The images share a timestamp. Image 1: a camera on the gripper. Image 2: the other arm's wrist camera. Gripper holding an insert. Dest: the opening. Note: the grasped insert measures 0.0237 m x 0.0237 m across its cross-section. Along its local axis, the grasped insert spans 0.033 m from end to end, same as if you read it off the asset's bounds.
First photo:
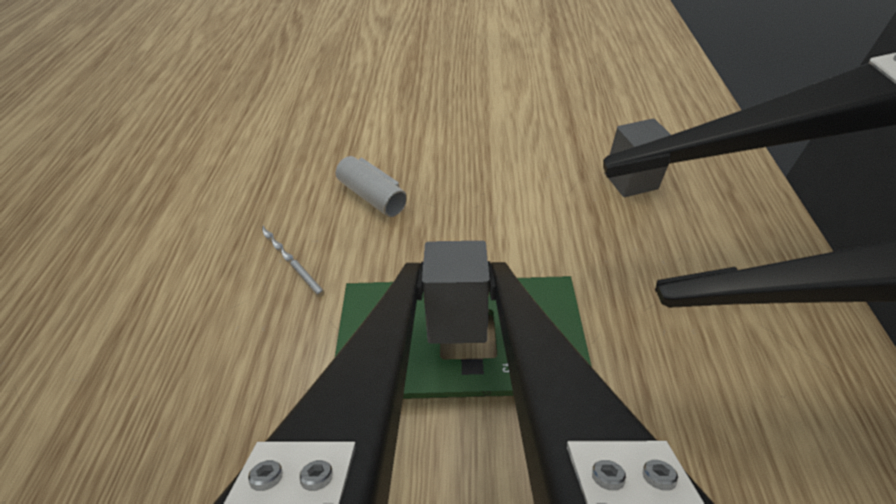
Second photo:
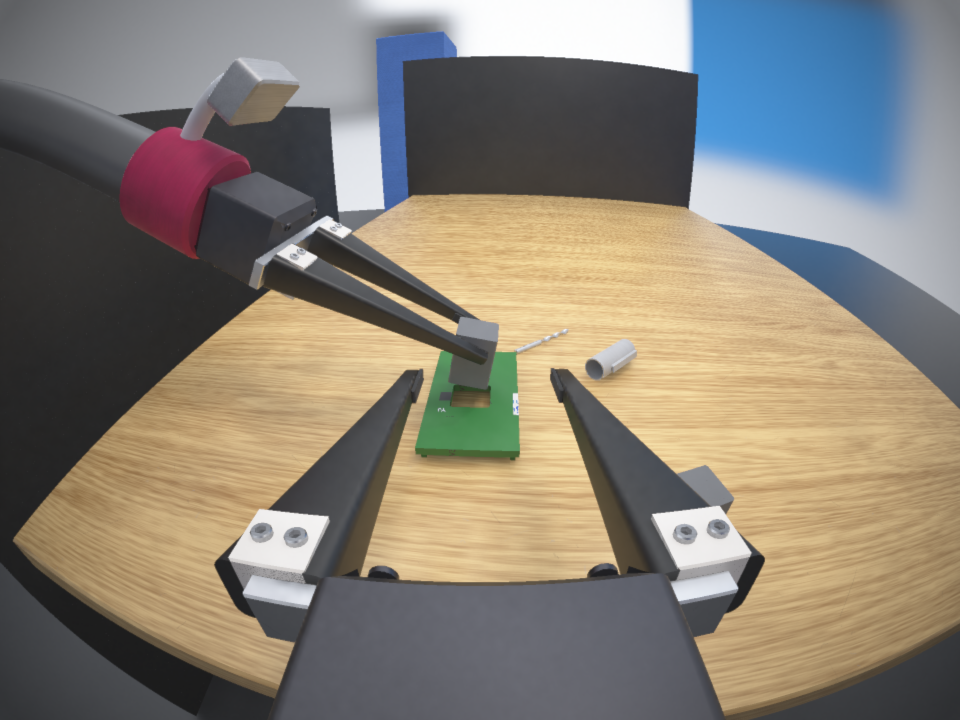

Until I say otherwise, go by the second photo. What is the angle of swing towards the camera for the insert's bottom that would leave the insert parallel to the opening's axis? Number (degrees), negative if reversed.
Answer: 1
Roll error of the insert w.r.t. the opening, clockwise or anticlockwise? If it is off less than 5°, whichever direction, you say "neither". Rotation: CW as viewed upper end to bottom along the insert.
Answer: neither
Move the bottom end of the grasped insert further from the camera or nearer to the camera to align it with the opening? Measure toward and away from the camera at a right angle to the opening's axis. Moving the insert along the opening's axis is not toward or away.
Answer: nearer
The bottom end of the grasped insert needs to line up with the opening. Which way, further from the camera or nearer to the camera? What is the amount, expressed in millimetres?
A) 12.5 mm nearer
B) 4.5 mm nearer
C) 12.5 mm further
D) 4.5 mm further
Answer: B
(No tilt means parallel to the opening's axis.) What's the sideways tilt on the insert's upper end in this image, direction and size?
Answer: Right, 11°
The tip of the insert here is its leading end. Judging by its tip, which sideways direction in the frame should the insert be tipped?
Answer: Right
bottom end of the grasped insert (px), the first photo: [457, 320]
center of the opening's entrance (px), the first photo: [467, 333]
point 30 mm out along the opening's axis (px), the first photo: [467, 293]
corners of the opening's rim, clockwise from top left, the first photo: [439, 310], [493, 309], [497, 357], [439, 359]
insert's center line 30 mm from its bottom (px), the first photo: [455, 265]
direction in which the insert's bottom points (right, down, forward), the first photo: [0.03, 0.78, 0.63]
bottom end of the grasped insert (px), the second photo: [469, 375]
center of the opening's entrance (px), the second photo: [470, 395]
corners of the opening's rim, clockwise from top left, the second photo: [453, 384], [491, 385], [489, 407], [449, 406]
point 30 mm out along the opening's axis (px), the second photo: [469, 353]
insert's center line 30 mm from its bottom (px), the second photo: [477, 332]
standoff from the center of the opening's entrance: 12.0 mm
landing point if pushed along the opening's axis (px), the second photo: [469, 391]
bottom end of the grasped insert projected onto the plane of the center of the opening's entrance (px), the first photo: [457, 335]
